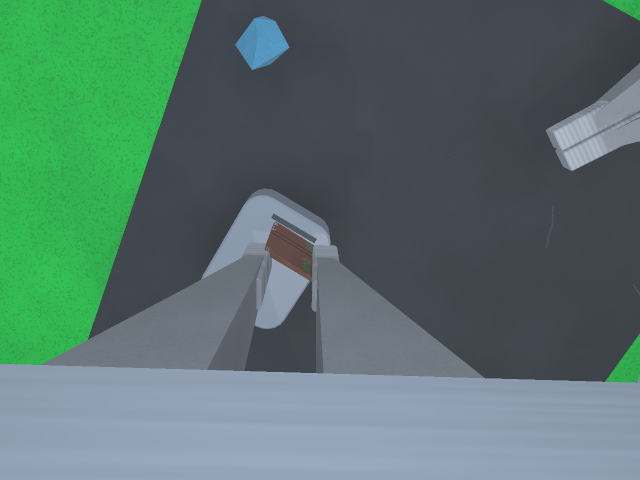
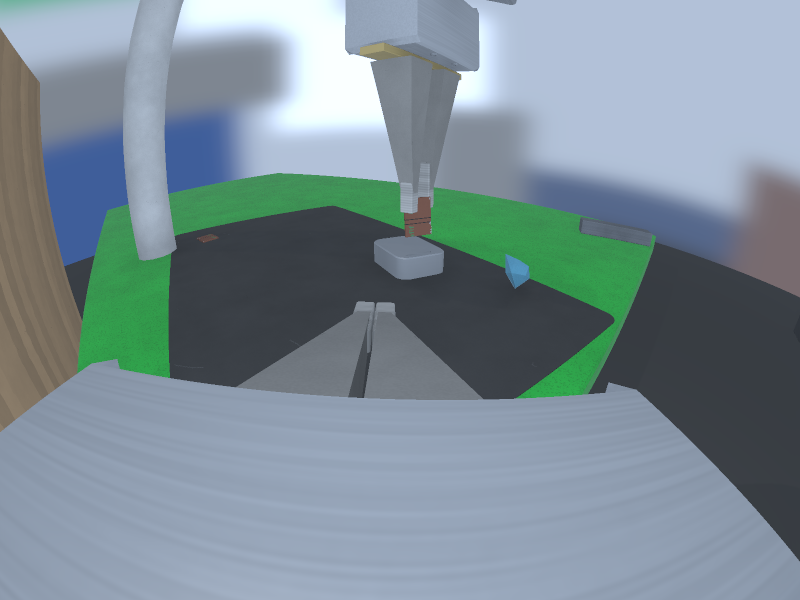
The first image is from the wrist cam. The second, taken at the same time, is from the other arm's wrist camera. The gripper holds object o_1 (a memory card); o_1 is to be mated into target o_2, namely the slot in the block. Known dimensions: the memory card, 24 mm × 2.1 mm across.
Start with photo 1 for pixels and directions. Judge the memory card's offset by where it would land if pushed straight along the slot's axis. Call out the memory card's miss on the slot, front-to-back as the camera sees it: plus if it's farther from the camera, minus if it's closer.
-0.8 mm

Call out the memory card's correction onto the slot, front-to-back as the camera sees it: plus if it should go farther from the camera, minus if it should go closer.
+0.8 mm

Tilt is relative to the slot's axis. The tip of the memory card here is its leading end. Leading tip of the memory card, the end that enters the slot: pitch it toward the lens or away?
Away

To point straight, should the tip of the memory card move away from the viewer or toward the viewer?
away

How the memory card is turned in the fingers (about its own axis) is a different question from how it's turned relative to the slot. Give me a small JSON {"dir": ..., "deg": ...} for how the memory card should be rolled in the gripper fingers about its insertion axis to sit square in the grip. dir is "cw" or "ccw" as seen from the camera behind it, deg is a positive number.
{"dir": "ccw", "deg": 31.0}

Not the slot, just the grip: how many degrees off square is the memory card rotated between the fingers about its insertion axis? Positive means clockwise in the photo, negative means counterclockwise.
31.0°

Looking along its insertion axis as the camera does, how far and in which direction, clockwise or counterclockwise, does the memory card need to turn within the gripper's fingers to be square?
It needs to turn 31.0° counterclockwise in the fingers.

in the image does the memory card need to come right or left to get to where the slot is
left
